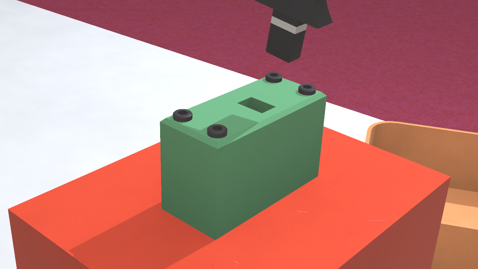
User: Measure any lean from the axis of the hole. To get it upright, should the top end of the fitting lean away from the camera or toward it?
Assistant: away

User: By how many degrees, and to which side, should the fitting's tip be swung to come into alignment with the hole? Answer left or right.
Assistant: 6 degrees, right

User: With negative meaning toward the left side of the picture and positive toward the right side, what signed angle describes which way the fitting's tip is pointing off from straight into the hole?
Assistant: -6°

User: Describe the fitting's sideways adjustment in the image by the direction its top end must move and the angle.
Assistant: Left, 6°

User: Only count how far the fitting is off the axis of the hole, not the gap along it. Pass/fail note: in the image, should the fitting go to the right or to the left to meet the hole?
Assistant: To the left
